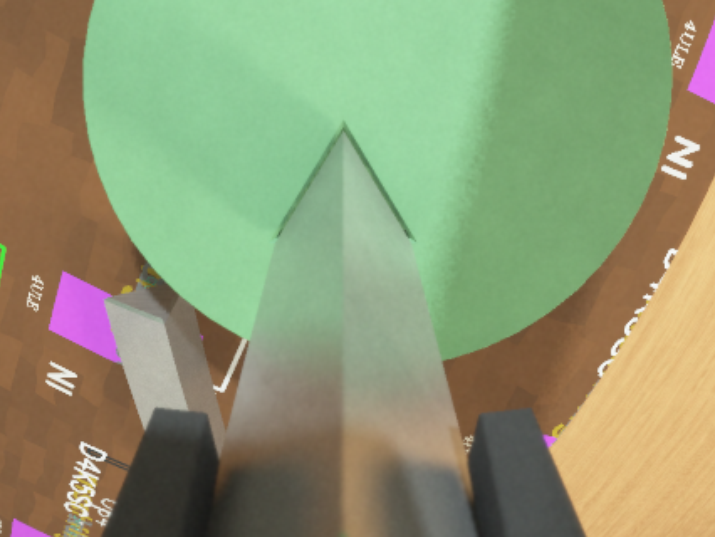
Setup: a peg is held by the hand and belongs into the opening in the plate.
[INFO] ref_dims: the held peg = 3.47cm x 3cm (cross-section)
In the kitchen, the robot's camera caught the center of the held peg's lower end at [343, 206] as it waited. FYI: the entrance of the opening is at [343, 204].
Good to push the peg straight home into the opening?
Yes. It's lined up and straight, so push it straight in.
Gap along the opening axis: 1.1 mm
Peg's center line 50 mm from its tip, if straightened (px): [343, 308]
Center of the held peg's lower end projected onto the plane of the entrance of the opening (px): [343, 204]
